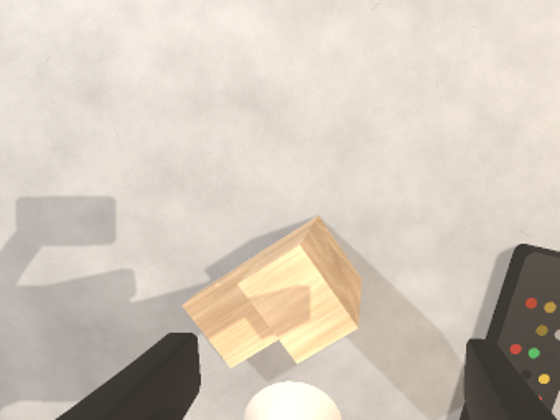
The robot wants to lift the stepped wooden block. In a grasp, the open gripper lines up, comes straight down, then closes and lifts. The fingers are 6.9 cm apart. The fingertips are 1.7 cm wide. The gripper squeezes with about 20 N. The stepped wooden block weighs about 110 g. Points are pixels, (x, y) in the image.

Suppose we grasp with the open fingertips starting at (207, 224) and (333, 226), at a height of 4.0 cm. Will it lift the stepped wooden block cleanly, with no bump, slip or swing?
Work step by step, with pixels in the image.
Way in: clear.
The fingers overlap it by 2.6 cm from their tips.
They meet a corner or a slope.
That's too steep for friction to hold.
Answer: No
